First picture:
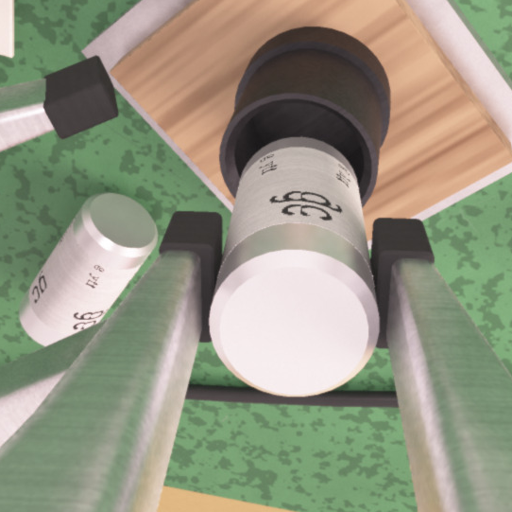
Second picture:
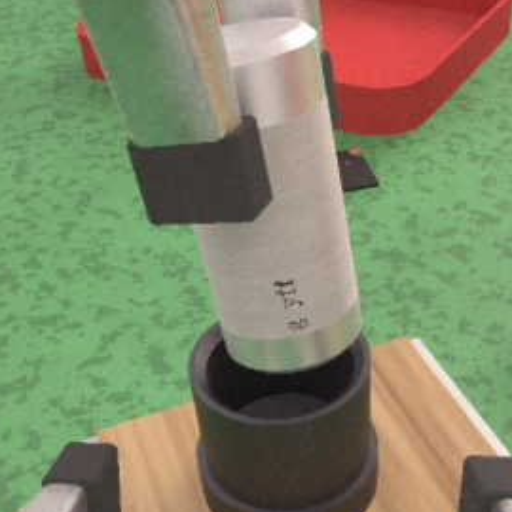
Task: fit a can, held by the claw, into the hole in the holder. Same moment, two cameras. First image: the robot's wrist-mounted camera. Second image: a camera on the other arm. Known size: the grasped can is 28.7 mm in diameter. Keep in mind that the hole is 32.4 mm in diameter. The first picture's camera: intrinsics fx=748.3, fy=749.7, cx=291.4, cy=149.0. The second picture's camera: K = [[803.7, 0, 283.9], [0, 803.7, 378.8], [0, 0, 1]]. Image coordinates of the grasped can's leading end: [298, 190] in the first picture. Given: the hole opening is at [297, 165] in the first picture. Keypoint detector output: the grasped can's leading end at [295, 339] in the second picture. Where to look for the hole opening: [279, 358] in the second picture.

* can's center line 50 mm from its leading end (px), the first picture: [295, 299]
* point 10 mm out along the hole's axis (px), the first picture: [291, 187]
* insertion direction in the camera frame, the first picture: [0.14, -0.49, 0.86]
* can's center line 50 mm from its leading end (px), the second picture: [243, 99]
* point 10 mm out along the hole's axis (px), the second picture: [275, 322]
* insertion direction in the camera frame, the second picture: [0.06, 0.72, 0.69]
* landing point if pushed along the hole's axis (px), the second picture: [296, 358]
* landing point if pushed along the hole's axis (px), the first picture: [301, 179]
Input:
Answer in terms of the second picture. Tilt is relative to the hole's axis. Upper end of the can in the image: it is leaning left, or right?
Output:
left
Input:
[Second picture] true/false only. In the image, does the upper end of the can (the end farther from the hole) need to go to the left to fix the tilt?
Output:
false
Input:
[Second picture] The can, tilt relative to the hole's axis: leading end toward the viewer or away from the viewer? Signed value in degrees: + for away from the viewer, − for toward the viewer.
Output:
-10.1
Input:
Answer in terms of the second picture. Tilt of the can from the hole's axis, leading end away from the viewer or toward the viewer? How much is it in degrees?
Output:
toward, 10.1 degrees
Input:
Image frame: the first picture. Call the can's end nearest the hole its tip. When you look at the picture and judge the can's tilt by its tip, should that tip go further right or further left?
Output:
The tip should go further right.
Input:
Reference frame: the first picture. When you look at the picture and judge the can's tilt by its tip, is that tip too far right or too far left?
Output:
The tip is too far left.
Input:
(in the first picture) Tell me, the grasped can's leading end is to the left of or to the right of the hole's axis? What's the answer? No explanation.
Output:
right
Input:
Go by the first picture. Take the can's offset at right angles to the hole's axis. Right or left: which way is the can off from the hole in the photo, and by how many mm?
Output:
Right, 2 mm
